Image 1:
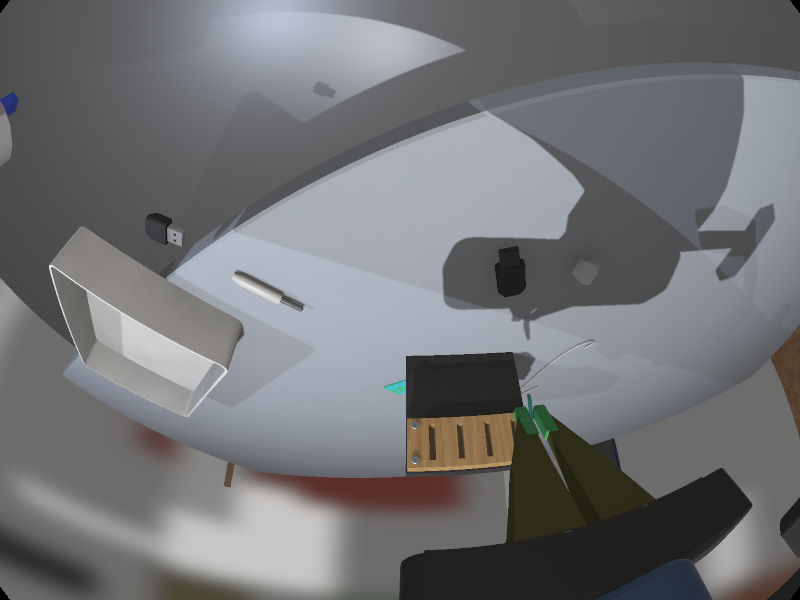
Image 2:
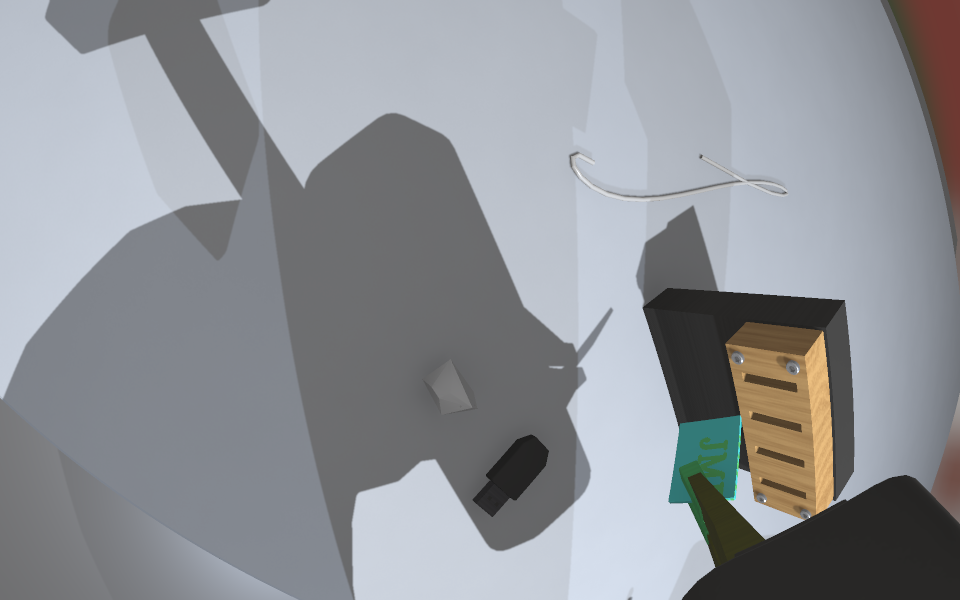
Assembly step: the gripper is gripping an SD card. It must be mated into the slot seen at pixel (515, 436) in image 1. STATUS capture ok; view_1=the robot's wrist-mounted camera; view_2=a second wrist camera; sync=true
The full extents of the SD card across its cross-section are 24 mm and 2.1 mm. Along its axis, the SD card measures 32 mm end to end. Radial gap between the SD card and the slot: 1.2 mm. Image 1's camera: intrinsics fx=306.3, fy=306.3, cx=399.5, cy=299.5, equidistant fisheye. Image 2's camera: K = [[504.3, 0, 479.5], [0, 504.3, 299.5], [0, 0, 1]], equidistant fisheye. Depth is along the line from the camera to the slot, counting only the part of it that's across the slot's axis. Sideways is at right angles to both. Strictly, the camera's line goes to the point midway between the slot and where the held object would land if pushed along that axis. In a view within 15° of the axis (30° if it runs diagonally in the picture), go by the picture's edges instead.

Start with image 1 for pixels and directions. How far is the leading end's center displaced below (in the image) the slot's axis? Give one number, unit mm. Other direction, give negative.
-7.6

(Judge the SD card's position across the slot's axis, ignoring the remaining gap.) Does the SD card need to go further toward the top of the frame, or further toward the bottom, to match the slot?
Further toward the bottom

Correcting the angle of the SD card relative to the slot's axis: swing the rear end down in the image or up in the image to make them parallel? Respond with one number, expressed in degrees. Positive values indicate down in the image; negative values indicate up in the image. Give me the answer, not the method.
-26

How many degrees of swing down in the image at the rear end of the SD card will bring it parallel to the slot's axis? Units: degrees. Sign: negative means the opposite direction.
-26

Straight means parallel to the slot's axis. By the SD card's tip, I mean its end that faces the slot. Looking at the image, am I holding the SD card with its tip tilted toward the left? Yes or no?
No

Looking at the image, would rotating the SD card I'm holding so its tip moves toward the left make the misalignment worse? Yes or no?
No
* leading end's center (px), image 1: [530, 411]
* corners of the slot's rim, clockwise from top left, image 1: [510, 419], [515, 419], [520, 452], [514, 453]
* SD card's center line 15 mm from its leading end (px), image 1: [530, 415]
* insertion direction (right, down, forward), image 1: [0.04, 0.65, 0.76]
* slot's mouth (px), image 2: [768, 382]
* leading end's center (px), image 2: [710, 420]
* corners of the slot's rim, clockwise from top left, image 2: [741, 372], [796, 383], [797, 392], [743, 381]
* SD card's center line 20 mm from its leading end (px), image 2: [705, 469]
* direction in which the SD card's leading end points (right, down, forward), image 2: [0.32, -0.72, 0.61]
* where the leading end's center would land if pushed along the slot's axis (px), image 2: [752, 374]
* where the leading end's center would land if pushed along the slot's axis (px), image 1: [517, 426]
